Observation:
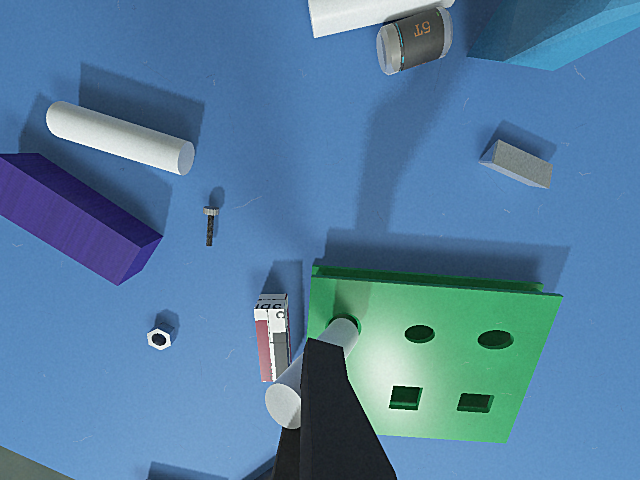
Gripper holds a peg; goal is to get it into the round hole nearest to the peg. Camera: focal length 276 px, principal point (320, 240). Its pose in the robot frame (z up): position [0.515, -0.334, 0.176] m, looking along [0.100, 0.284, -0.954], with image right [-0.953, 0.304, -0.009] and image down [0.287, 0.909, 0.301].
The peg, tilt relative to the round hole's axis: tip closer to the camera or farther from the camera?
Farther
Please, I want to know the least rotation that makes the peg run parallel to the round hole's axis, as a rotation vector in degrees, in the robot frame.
[-15, -21, 0]
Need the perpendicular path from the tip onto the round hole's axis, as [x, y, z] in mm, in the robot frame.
[0.3, 0.9, 0.0]
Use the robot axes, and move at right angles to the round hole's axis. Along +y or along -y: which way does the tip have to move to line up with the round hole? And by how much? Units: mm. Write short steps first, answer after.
Move right ≈ -0.1 mm, along [-0.98, 0.18, 0.00]
Move farther from the camera ≈ 1.0 mm, along [0.18, 0.98, 0.00]
y: -0.1 × 0.18 + 1.0 × 0.98 = 1.0 mm
=> +y, 1.0 mm
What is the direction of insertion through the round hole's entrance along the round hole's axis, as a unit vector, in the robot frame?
[0.00, 0.00, -1.00]
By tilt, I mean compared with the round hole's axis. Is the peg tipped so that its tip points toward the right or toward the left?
Its tip points toward the right.
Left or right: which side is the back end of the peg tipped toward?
Left
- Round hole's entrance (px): (343, 328)
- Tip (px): (343, 332)
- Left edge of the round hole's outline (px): (328, 330)
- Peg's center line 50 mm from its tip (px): (306, 378)
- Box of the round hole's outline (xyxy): [328, 315, 358, 341]
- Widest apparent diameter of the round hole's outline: 30 px
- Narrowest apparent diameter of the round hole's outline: 26 px
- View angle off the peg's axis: 33°
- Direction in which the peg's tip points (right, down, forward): [0.43, -0.14, 0.89]
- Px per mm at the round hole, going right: 1.5
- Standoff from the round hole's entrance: 5.9 mm
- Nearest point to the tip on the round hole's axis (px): (343, 334)
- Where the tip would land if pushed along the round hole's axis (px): (343, 327)
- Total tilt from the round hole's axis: 26°
